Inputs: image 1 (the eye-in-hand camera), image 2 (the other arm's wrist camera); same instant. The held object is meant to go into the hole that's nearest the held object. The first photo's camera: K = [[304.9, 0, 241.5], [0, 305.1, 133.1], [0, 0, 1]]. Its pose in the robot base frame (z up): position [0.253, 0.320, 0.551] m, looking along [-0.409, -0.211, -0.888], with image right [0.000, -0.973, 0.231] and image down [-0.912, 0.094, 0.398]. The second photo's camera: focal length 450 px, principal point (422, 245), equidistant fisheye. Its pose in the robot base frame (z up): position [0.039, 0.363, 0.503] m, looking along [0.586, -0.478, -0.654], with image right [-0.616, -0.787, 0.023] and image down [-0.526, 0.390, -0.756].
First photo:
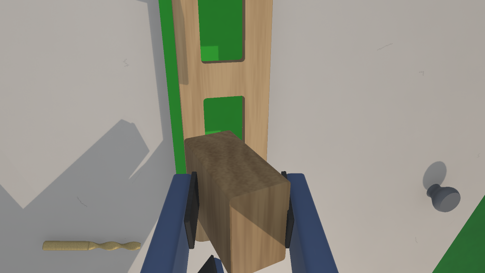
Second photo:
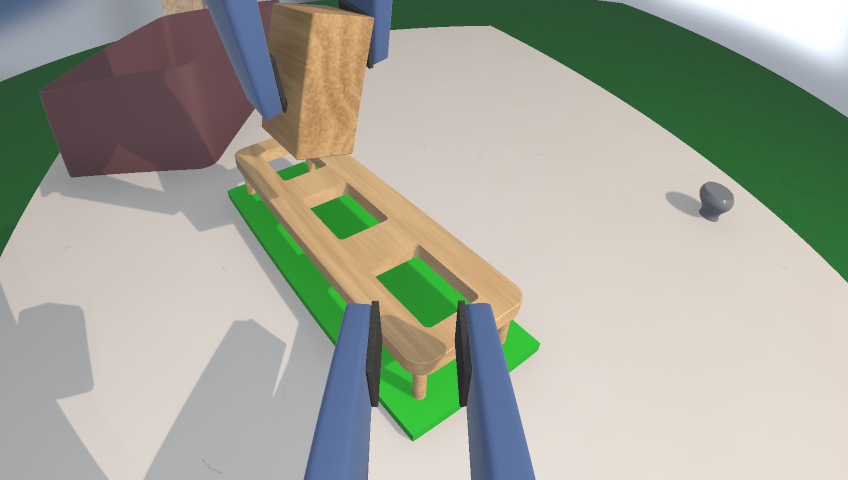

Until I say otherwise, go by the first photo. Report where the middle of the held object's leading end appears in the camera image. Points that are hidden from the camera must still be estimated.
(209, 167)

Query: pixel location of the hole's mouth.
(225, 126)

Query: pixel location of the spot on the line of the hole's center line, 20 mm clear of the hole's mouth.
(231, 140)

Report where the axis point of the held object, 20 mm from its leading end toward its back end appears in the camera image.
(226, 189)

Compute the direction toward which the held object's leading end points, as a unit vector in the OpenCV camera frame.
[-0.44, -0.36, 0.82]

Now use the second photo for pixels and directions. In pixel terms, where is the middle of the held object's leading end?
(304, 139)

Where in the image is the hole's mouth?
(343, 208)

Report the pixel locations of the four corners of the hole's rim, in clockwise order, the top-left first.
(301, 199), (346, 181), (389, 218), (340, 240)

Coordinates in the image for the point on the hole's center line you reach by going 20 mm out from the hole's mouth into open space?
(339, 169)

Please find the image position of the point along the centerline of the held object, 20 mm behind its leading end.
(310, 87)

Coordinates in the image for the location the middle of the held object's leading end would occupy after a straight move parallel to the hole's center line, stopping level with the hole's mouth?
(316, 224)

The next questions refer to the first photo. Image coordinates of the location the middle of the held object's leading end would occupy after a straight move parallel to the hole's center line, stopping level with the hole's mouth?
(200, 133)

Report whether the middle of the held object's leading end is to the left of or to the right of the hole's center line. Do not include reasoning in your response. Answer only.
Left

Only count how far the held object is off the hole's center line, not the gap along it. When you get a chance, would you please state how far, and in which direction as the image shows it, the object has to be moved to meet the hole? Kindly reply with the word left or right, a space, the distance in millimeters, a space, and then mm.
right 15 mm

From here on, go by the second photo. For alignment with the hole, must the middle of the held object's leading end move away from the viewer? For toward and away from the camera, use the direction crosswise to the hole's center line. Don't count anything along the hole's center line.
Yes

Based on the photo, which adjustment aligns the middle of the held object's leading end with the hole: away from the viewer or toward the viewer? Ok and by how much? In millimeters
9 mm away

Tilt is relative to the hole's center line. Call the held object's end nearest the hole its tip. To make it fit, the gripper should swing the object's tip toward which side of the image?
Right

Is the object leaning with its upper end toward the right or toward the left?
Its upper end is leaning toward the right.
